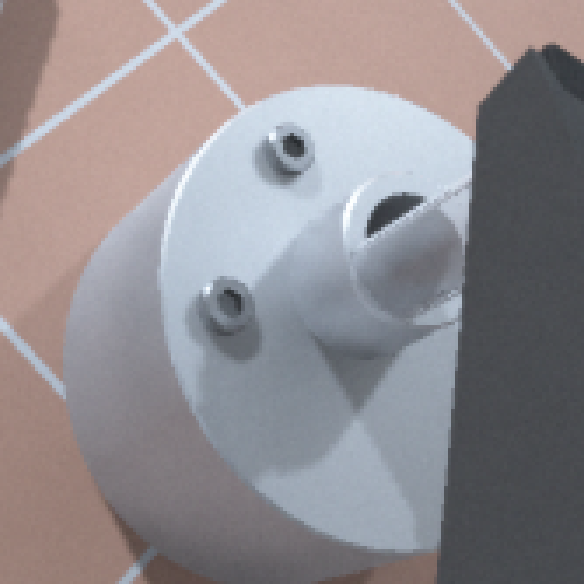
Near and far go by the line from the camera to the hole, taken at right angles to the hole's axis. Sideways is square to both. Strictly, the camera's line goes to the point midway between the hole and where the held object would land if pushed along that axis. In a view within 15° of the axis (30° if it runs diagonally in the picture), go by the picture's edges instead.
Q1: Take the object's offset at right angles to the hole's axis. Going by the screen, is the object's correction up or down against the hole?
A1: The correction is up on the screen.

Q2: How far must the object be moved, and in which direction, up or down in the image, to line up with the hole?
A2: 1.6 mm up

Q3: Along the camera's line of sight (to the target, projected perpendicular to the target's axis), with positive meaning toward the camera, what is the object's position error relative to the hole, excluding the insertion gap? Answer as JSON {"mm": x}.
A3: {"mm": 6.3}

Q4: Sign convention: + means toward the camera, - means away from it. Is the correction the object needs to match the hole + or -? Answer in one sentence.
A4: The correction is -.
